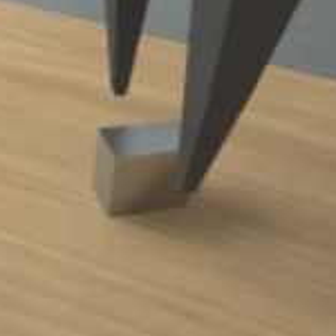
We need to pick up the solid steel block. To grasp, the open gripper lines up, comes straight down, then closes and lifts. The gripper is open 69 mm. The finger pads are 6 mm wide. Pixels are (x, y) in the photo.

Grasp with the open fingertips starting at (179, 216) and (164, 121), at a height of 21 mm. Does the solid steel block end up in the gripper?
Yes
